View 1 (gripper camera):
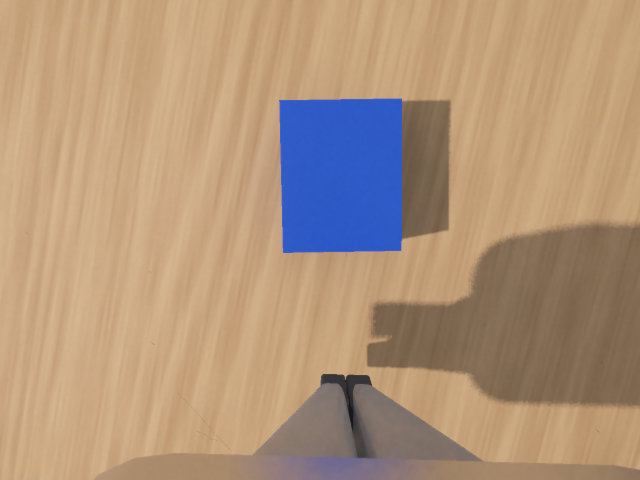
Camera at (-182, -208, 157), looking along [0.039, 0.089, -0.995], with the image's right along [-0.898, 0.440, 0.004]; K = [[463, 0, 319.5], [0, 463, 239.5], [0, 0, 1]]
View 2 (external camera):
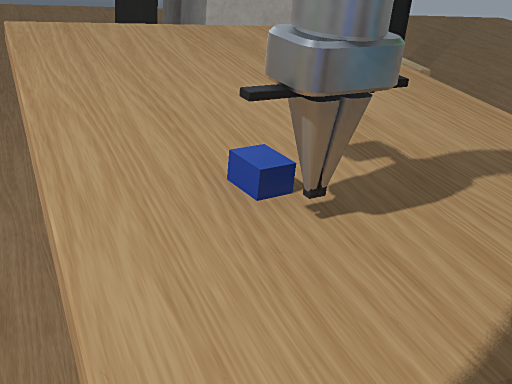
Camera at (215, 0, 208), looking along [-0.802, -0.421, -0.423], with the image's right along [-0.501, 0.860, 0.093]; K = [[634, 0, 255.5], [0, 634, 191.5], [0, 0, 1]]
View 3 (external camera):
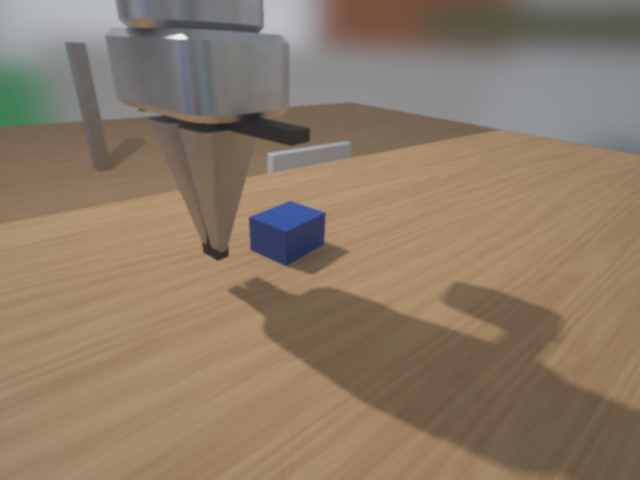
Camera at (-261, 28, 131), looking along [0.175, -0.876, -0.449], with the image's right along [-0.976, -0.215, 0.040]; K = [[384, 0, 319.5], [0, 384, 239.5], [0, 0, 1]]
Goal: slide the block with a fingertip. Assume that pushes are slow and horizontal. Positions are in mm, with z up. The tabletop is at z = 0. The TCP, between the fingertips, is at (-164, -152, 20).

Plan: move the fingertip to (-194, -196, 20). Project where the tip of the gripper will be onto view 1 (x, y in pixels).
(371, 214)

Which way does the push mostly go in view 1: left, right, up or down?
up

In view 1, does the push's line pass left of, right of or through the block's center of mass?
Right of it

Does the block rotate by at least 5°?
Yes.
